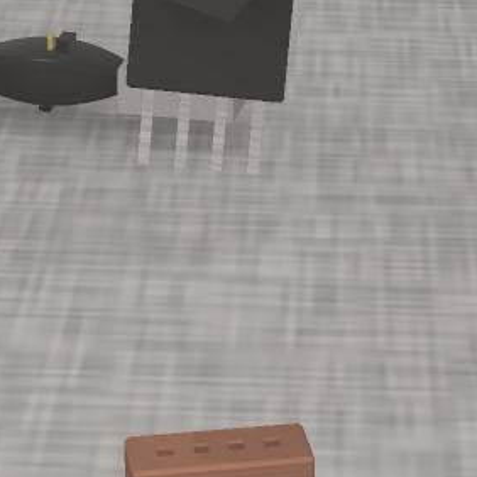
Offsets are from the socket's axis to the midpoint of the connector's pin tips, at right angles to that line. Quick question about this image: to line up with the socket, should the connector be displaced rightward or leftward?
It should be displaced rightward.
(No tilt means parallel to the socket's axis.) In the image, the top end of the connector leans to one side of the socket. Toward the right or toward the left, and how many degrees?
Toward the right, 6°
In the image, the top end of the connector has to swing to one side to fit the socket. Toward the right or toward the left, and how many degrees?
Toward the left, 6°
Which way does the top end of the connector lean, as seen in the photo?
Right
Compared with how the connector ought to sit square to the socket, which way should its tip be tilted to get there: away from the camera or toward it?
Away from the camera
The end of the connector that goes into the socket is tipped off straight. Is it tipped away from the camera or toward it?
toward
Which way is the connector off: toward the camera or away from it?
Away from the camera, 12 mm.
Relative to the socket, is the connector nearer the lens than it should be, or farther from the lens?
Farther
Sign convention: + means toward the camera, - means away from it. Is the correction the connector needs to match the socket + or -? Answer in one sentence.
The correction is +.
